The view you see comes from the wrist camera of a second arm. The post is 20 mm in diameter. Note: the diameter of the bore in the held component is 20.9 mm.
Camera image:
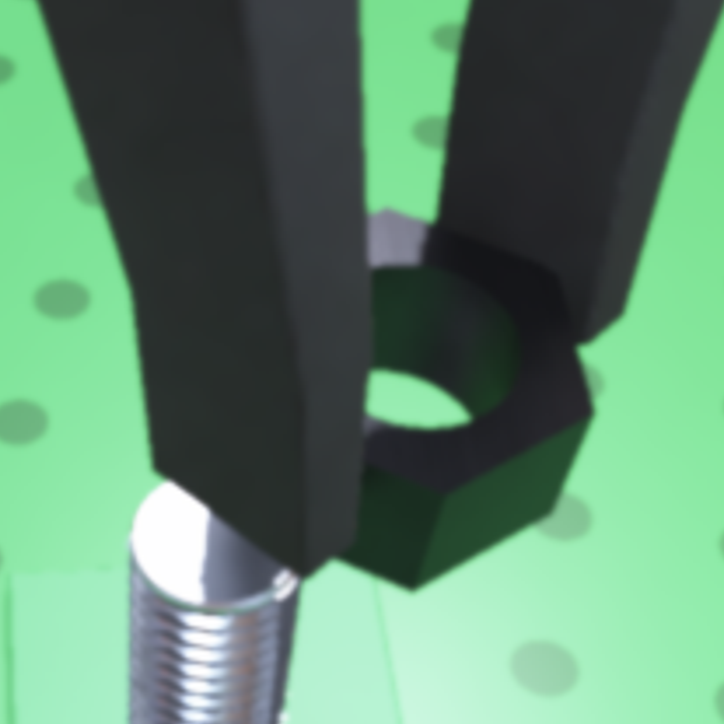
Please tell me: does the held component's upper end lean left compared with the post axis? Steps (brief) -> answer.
Lower end at [384, 448]
10 mm back along its center line: [401, 387]
If it were straight, that would be at [396, 383]
The difference has a component of 5.7 px right
At about 10.05 px/mm, that's 5.7 / 10.05 = 0.6 mm
Its upper end leans asin(0.6 / 10) = 3° that way, so its lower end points left
Final answer: No

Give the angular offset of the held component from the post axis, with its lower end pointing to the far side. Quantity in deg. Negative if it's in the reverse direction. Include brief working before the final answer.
If it were straight, the held component would be seen about 41° from end-on
It's seen about 39° from end-on
Its upper end leans 41 - 39 = 2° to the near side, so its lower end points to the far side
Final answer: +2

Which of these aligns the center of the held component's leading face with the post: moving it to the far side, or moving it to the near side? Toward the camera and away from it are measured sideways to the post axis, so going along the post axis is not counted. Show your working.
Lower end at [384, 448], post at [218, 535]
Gap along the axis ≈ 10.6 mm
Pushed straight on, it lands at [373, 510]
Its miss has a component of 43.9 px to the far side
Scale that way ≈ 7.14 px/mm
Offset = 43.9 / 7.14 = 6.1 mm
Final answer: Near side
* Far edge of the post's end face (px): [228, 472]
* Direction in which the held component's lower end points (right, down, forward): [-0.02, 0.57, 0.82]
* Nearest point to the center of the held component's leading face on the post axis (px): [222, 473]
